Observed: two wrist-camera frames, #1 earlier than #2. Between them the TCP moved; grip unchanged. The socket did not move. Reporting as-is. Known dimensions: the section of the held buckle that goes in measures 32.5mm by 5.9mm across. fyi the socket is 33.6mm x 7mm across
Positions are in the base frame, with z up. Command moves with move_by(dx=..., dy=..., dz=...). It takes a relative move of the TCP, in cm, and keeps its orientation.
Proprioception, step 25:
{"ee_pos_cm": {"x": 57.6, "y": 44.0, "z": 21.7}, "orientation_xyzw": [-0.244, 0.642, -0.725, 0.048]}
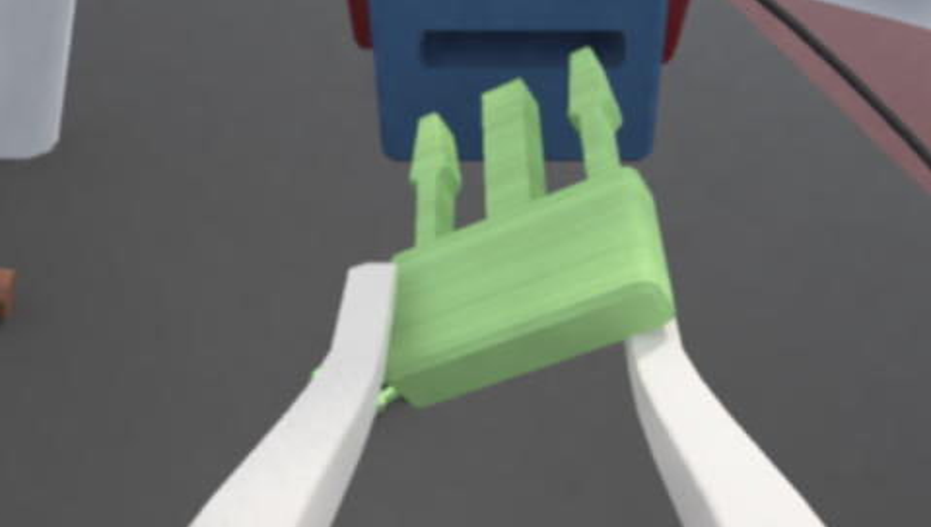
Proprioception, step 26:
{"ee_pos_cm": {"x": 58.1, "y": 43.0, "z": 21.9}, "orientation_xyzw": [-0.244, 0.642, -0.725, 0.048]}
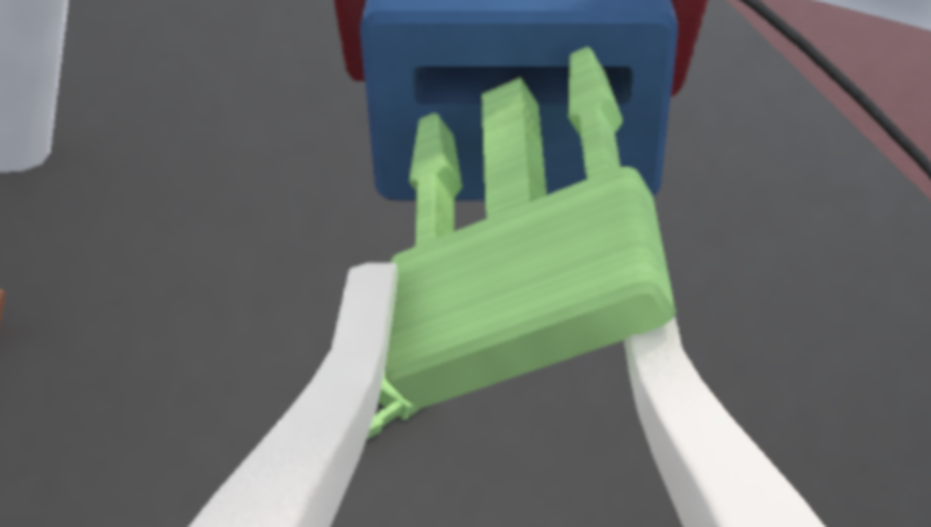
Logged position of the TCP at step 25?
{"x": 57.6, "y": 44.0, "z": 21.7}
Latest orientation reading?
[-0.244, 0.642, -0.725, 0.048]
